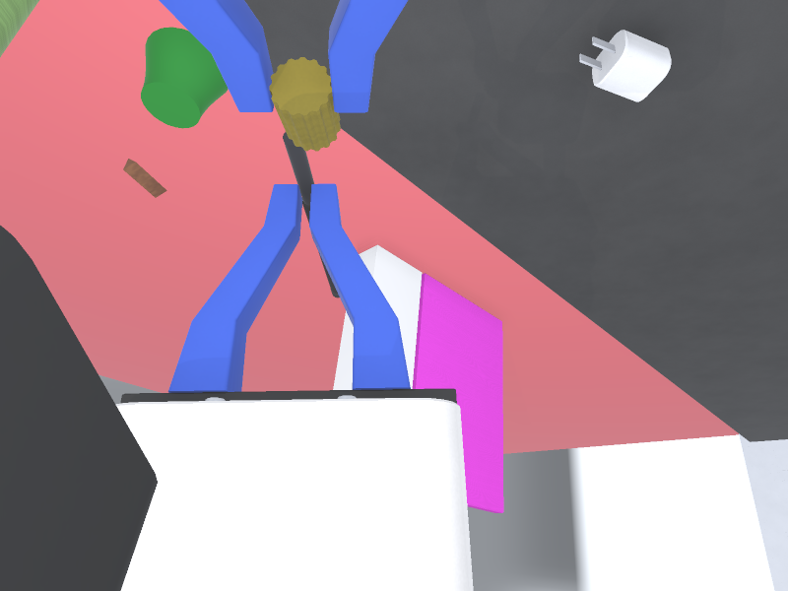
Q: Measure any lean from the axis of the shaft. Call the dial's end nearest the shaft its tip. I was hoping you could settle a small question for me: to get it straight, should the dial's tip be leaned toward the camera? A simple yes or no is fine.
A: Yes

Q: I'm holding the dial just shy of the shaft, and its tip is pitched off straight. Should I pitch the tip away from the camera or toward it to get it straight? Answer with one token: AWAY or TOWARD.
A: TOWARD

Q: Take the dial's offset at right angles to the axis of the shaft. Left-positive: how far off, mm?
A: -6.7 mm

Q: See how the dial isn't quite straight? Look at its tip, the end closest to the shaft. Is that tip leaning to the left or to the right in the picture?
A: Right

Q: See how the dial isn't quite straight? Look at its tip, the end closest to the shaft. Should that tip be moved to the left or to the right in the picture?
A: Left

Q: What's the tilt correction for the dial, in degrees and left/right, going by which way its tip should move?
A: 3° left

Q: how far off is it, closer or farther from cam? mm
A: closer, 4.3 mm

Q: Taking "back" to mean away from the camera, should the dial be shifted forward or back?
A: back

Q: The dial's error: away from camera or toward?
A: Toward the camera.
